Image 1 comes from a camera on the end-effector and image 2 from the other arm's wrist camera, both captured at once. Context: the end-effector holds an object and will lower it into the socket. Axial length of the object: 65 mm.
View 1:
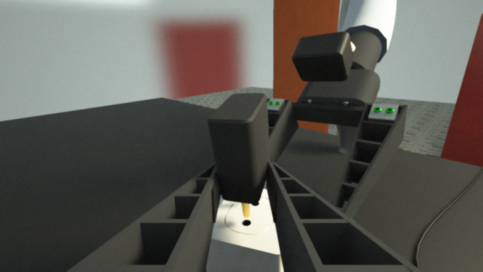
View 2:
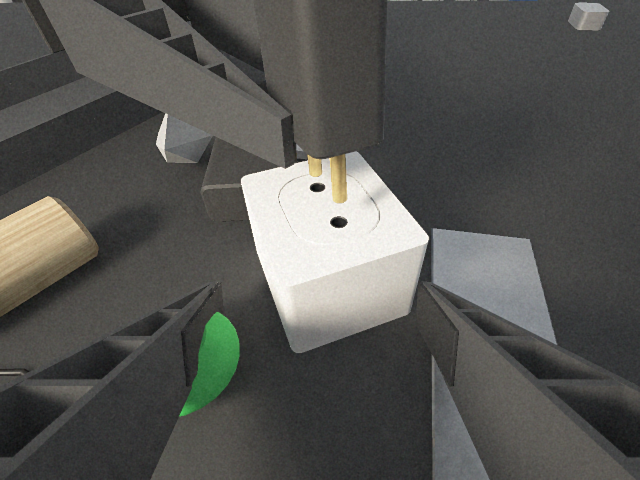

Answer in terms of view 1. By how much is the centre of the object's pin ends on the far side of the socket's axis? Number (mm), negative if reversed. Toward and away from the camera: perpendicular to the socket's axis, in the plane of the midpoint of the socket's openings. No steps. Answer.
0.0

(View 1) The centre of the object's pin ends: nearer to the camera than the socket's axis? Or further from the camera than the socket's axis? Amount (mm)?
0.0 mm

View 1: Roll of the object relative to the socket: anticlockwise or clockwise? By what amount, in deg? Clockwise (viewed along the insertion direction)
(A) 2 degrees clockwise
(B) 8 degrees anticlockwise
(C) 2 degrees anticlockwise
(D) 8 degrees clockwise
C

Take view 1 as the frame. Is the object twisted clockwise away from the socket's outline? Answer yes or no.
No

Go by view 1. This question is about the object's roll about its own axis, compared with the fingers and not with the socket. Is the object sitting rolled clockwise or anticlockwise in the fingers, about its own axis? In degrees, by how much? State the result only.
16 degrees clockwise

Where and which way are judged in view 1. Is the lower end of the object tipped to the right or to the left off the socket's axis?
Right

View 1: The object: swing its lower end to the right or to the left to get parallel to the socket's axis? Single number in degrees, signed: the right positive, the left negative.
-3

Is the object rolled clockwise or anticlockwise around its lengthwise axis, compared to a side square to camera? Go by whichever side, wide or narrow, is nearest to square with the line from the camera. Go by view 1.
Clockwise

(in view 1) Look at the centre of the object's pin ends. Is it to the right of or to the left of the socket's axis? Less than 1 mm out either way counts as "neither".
neither

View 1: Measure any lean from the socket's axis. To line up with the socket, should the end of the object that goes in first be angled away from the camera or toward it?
toward

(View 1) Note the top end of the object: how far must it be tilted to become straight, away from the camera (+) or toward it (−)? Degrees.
8°
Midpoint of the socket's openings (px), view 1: (251, 212)
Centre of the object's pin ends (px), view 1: (250, 203)
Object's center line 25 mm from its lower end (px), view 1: (247, 170)
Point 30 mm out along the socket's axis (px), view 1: (249, 170)
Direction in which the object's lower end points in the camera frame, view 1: [0.10, 0.88, 0.47]
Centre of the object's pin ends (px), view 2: (327, 186)
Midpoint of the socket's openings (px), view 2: (327, 203)
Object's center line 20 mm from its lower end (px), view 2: (322, 124)
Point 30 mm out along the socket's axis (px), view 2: (325, 118)
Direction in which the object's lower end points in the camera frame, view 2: [0.08, 0.79, 0.60]
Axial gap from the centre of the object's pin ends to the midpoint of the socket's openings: 6.9 mm
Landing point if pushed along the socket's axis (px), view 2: (327, 203)
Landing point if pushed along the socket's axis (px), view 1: (251, 212)

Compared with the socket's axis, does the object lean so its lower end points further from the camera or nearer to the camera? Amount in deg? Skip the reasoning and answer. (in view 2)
8 degrees nearer
